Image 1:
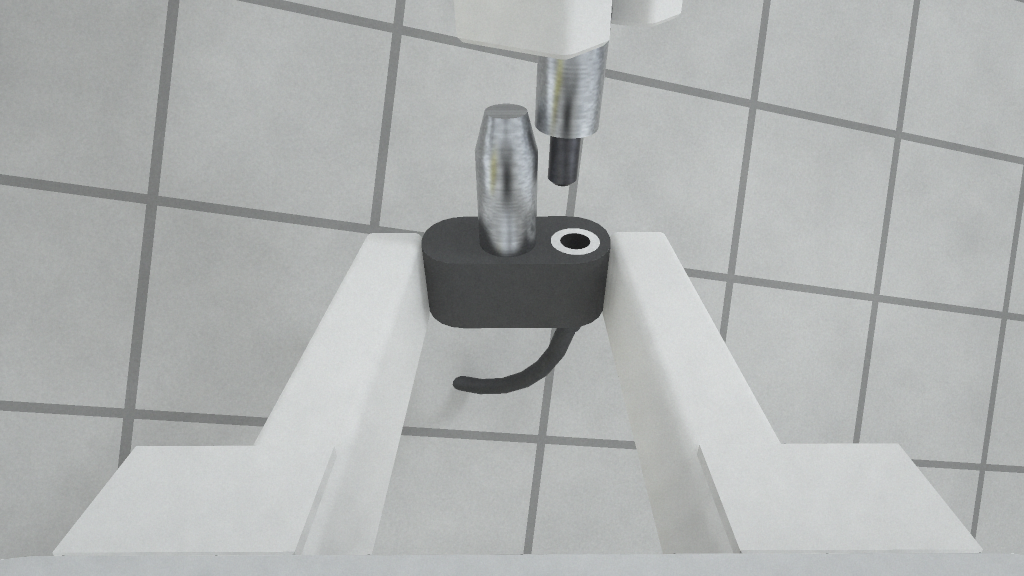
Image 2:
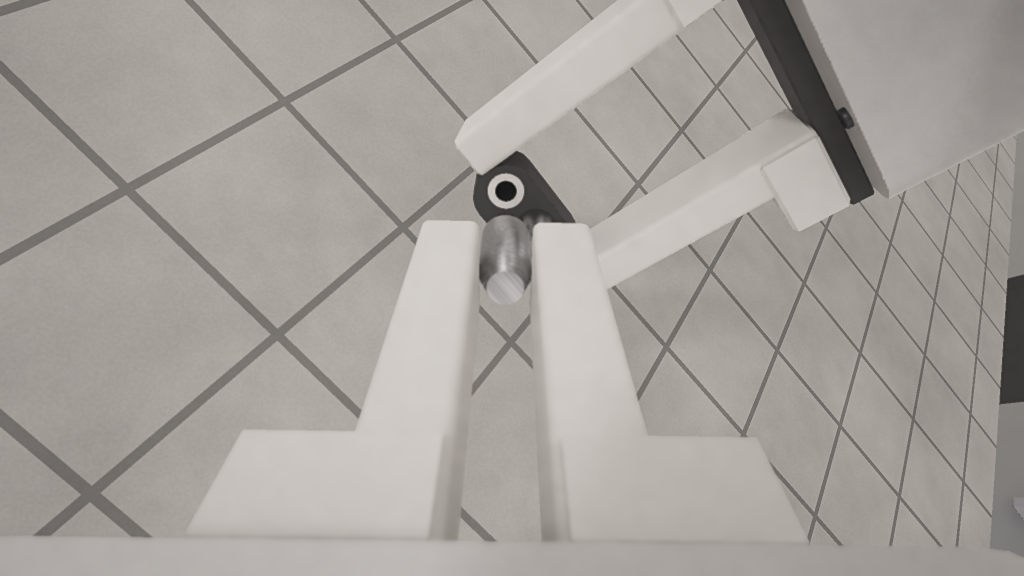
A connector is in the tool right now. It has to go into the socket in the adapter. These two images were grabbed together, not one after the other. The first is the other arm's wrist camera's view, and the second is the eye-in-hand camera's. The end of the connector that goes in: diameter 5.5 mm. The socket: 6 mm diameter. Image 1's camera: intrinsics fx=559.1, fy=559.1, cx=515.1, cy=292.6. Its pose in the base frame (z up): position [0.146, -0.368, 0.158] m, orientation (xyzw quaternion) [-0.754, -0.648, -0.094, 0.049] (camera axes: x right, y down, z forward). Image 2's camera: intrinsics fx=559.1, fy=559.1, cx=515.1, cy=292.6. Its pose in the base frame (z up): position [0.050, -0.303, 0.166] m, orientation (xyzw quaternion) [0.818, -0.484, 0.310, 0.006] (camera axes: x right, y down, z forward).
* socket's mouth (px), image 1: [575, 241]
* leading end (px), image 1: [562, 181]
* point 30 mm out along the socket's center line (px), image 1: [586, 87]
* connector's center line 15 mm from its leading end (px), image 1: [568, 102]
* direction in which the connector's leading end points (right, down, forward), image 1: [-0.02, 0.77, 0.63]
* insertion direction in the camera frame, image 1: [0.00, 0.79, 0.61]
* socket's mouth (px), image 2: [505, 191]
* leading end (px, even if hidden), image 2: [505, 221]
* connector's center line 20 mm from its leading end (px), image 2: [505, 253]
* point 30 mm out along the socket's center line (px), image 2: [504, 237]
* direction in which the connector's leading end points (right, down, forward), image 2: [-0.01, -0.46, 0.89]
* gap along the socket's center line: 11.8 mm
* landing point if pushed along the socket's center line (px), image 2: [506, 204]
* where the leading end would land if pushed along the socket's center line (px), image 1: [559, 235]

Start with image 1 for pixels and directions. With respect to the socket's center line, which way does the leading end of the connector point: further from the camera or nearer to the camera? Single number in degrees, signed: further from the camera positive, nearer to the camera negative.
1

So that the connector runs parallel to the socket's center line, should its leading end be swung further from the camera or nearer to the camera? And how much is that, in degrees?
1 degree nearer

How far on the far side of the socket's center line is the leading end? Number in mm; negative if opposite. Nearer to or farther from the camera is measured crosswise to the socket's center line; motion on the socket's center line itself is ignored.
2.0

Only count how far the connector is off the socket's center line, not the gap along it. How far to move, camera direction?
2.0 mm toward the camera.

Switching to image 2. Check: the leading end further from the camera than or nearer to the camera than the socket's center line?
further

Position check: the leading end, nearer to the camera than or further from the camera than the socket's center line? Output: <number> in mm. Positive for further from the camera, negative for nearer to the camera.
3.8
